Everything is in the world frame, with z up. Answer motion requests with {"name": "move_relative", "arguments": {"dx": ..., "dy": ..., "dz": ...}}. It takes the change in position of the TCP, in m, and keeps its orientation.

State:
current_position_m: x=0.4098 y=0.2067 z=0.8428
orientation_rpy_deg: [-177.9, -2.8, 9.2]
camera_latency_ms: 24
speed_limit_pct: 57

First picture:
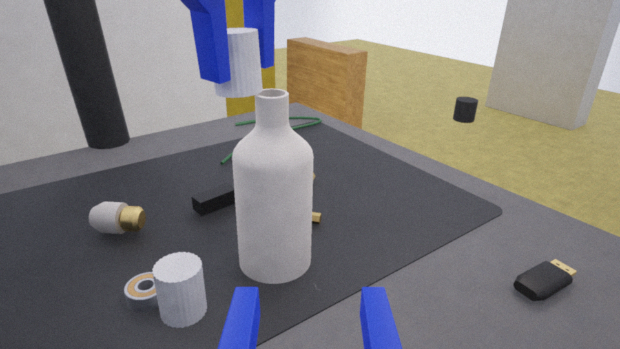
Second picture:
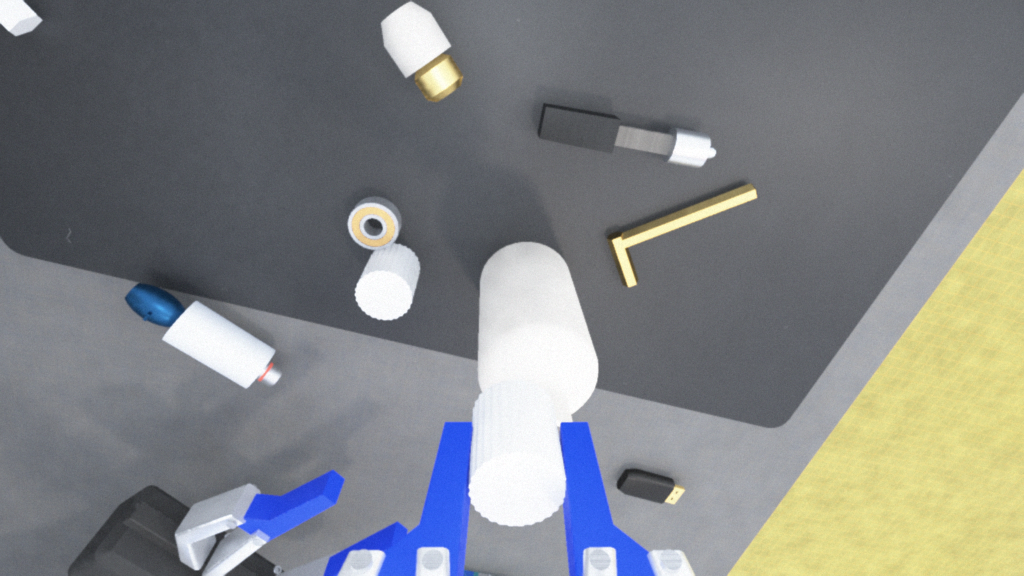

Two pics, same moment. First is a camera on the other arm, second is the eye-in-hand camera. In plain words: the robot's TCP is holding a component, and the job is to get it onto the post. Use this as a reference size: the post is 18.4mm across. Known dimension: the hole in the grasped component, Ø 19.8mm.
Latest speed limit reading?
57%

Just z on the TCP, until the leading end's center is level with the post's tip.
{"name": "move_relative", "arguments": {"dx": 0.0000, "dy": 0.0000, "dz": -0.0008}}

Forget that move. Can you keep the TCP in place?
{"name": "move_relative", "arguments": {"dx": 0.0000, "dy": 0.0000, "dz": 0.0000}}
